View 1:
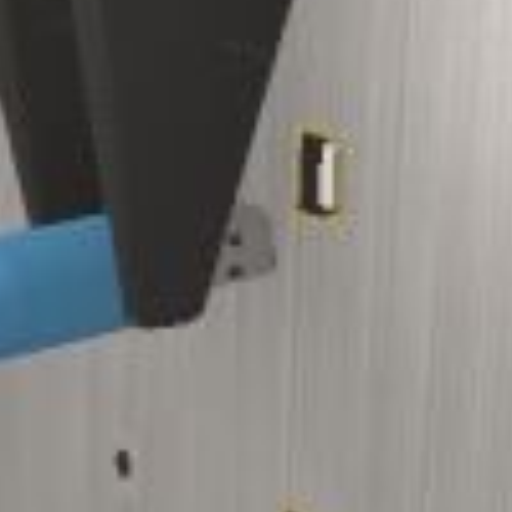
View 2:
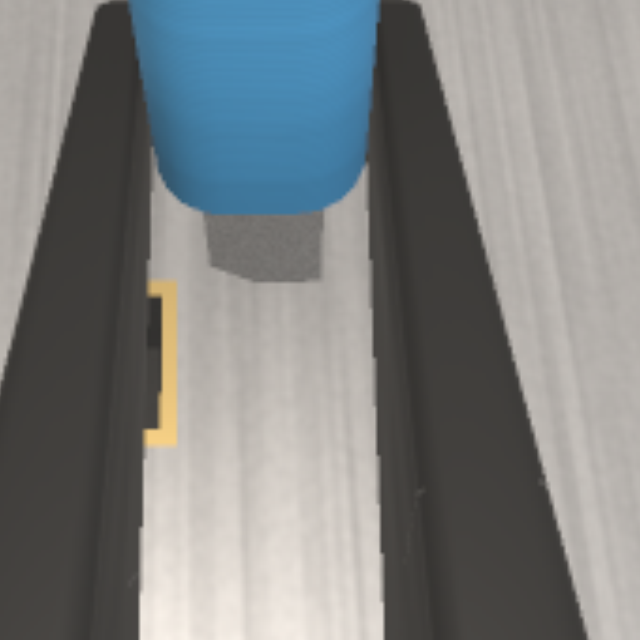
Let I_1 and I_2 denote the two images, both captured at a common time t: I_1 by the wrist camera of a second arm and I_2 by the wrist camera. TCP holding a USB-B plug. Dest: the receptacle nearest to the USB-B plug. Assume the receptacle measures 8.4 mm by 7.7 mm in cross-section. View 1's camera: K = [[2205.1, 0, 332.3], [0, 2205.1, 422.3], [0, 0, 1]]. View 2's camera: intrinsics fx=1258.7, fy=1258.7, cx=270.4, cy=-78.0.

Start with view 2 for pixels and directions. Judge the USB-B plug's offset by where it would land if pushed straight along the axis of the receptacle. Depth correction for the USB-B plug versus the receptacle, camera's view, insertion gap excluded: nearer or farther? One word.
nearer
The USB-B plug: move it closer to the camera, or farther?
Closer
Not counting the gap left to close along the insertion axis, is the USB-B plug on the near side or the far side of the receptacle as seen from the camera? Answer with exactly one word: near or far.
far
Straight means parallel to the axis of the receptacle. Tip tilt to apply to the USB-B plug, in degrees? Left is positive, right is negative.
+6°
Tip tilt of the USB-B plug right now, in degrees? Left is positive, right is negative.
-6°
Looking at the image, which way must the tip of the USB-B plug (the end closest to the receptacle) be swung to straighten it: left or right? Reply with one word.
left
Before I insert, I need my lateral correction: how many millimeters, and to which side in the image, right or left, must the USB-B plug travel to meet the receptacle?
10.0 mm, left
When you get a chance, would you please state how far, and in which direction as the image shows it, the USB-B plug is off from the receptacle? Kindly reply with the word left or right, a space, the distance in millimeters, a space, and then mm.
right 10.0 mm
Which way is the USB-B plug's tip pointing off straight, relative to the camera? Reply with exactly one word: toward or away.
toward
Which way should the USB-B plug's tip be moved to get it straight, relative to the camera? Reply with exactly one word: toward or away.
away
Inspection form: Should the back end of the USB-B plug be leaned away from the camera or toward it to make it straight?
The back end should be leaned 5° toward the camera.
